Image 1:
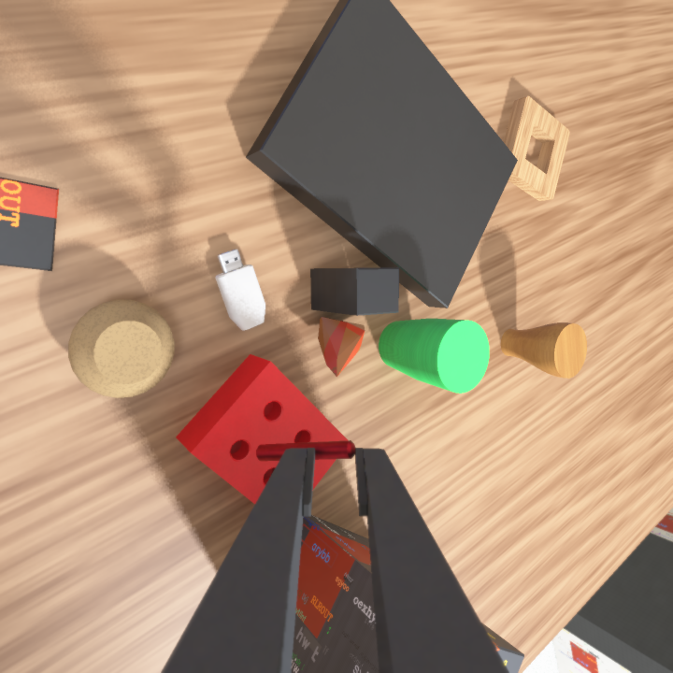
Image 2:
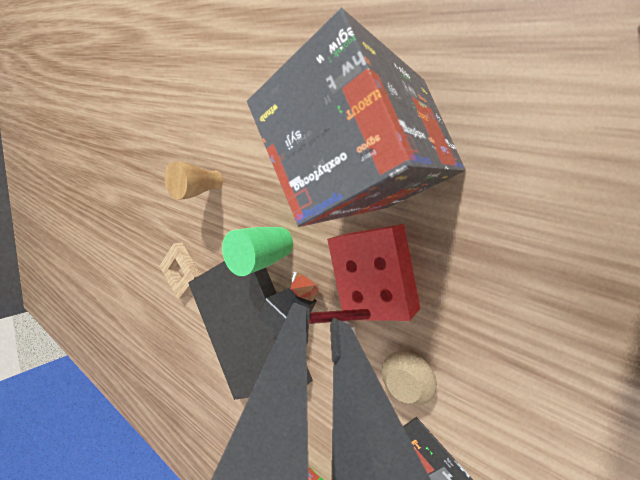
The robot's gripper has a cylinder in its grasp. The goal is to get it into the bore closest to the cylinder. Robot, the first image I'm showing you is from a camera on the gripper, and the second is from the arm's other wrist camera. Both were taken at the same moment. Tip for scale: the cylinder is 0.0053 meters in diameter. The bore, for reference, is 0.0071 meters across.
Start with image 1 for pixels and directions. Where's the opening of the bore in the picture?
(240, 450)

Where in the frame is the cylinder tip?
(259, 452)

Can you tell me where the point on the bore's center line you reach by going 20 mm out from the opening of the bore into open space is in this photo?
(264, 469)

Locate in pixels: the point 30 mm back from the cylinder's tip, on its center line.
(342, 449)

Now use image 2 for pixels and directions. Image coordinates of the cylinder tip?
(368, 313)

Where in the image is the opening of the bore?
(385, 295)

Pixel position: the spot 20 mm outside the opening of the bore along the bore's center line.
(370, 308)

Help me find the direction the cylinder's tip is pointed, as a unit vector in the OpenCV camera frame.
[0.92, 0.03, 0.39]

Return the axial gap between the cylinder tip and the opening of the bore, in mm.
17.5 mm

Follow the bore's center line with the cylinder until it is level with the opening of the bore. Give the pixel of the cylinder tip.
(382, 302)

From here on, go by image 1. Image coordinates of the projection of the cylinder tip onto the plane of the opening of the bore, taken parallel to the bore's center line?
(238, 437)

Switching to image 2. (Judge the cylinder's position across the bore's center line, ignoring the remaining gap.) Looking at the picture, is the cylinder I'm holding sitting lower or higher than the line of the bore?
lower

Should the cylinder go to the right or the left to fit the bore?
It should go to the right.

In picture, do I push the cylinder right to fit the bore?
Yes

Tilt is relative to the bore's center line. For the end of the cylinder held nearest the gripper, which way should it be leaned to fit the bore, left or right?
right

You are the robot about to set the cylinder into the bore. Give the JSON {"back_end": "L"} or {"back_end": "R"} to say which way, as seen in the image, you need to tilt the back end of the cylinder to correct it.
{"back_end": "R"}

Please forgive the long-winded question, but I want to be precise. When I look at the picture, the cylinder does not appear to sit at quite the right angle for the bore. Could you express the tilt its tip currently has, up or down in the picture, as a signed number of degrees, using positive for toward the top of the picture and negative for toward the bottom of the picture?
-6°

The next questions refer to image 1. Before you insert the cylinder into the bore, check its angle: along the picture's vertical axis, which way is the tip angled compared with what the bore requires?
Down

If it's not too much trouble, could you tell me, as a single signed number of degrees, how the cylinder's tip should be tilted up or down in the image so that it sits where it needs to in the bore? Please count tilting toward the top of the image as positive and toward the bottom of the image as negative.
+10°
